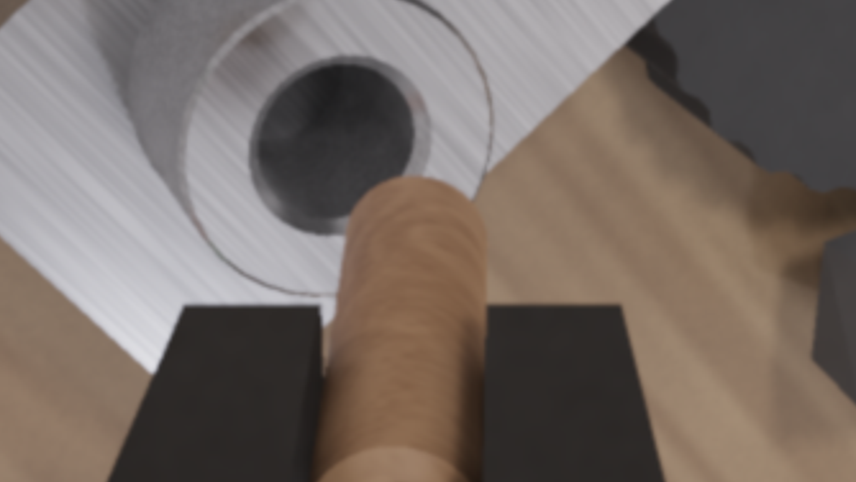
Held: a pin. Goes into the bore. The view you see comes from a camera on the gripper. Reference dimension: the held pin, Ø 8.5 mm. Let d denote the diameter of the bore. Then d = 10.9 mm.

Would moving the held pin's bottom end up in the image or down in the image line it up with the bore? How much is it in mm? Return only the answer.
Down, 0.3 mm
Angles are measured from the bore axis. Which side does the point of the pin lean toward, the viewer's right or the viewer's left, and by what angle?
The viewer's right, 21°
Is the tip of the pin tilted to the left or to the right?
The tip is tilted to the right.
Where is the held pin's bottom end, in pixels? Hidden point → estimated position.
(416, 234)
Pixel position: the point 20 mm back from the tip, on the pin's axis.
(405, 378)
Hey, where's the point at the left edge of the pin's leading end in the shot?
(366, 235)
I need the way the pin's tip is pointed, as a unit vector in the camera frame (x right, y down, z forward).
[0.00, -0.42, 0.91]
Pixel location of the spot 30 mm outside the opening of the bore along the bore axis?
(507, 333)
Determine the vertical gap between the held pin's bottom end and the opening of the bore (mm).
16.0 mm
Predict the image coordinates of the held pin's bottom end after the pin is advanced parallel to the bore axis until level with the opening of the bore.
(335, 142)
